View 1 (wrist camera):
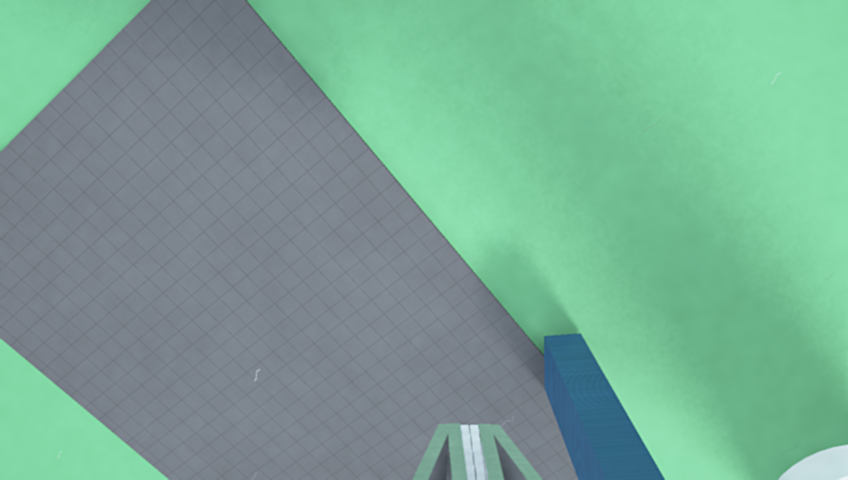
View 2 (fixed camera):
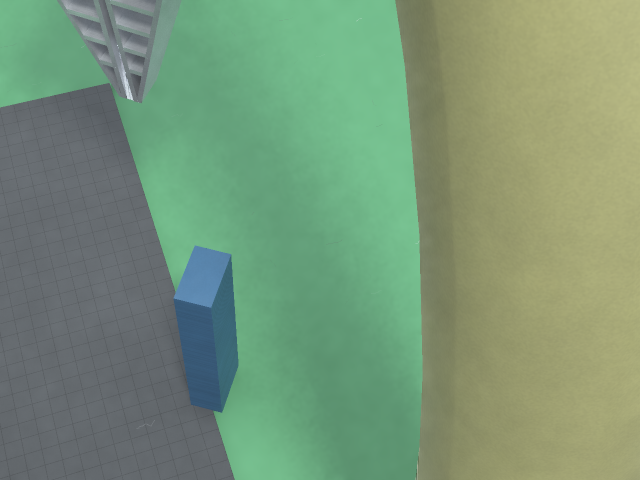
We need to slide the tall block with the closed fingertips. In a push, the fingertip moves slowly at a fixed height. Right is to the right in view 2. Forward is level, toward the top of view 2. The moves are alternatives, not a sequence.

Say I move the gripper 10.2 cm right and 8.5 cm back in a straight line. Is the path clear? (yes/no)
yes

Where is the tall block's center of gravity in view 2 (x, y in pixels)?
(209, 335)

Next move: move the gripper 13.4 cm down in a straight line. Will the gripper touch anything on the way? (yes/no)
no
